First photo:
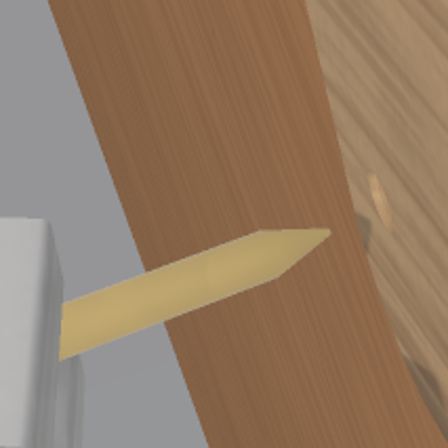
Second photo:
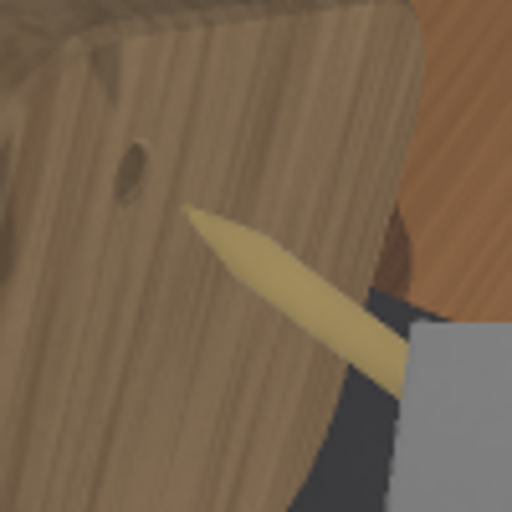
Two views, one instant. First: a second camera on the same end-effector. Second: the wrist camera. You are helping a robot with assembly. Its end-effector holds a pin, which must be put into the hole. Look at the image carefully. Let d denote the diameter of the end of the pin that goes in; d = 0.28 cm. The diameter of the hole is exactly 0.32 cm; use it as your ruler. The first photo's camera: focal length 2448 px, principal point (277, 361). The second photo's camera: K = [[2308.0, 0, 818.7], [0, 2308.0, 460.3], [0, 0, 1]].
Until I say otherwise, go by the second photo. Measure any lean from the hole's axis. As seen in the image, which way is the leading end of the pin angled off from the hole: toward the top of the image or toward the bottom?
top
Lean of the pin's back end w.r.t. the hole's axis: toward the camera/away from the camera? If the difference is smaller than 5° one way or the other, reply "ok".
Away
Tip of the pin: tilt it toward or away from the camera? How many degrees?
Away, 16.0°
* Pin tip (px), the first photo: (328, 231)
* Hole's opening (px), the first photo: (380, 200)
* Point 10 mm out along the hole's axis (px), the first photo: (215, 258)
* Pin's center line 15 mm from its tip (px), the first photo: (102, 316)
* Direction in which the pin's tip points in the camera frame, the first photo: [0.82, -0.33, 0.47]
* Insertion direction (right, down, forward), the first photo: [0.94, -0.33, 0.12]
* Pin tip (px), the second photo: (183, 206)
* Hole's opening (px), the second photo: (134, 172)
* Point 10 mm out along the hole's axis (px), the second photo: (297, 240)
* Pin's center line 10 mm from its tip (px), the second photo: (335, 319)
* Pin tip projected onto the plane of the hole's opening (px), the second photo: (128, 183)
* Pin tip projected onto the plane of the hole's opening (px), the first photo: (385, 212)
